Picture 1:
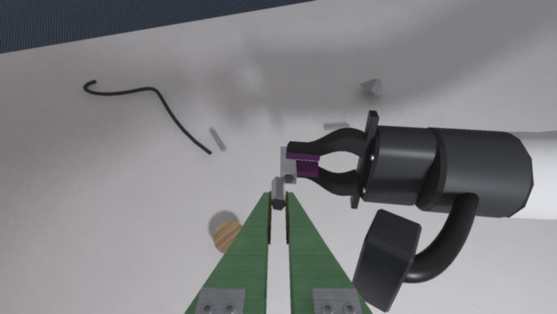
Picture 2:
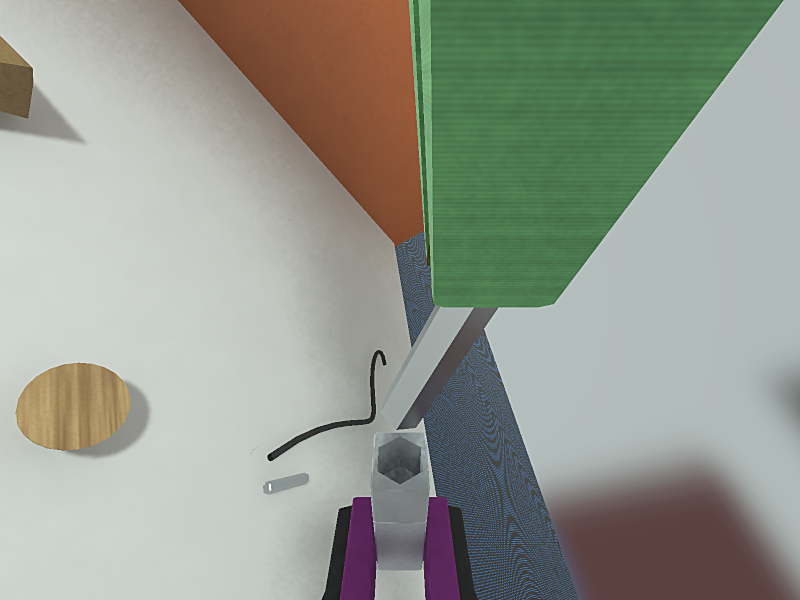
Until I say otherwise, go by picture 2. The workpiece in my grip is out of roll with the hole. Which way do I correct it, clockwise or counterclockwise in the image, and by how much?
Counterclockwise, by 11°.
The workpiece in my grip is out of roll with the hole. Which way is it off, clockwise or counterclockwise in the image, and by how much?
Clockwise, by 11°.
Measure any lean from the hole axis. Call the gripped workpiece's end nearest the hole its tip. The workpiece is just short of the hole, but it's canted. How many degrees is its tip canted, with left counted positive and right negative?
+21°
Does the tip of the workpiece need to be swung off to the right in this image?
Yes.
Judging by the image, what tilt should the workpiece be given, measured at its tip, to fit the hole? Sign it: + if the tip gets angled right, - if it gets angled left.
21°
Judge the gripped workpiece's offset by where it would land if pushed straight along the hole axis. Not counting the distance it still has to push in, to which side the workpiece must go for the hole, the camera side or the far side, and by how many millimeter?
To the camera side, 8.6 mm.
